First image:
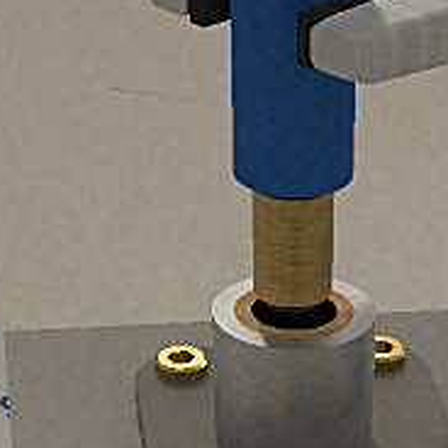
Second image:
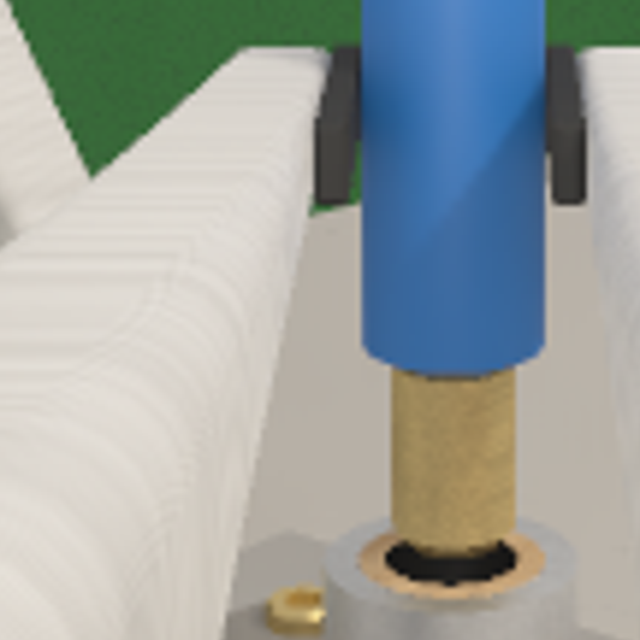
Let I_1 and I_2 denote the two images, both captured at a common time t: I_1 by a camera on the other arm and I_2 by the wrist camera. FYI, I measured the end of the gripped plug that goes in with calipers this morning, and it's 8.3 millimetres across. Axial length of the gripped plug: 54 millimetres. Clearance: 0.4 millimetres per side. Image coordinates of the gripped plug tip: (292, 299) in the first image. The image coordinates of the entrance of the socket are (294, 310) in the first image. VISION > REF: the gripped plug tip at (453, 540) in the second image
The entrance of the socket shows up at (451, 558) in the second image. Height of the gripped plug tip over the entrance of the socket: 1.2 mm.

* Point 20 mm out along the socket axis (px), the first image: (295, 126)
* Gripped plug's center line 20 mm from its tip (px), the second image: (453, 256)
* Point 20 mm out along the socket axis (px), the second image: (451, 275)
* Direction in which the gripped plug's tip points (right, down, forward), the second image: [0.00, 0.99, 0.15]
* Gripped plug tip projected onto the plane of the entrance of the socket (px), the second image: (453, 558)
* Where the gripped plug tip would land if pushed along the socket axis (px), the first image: (292, 310)
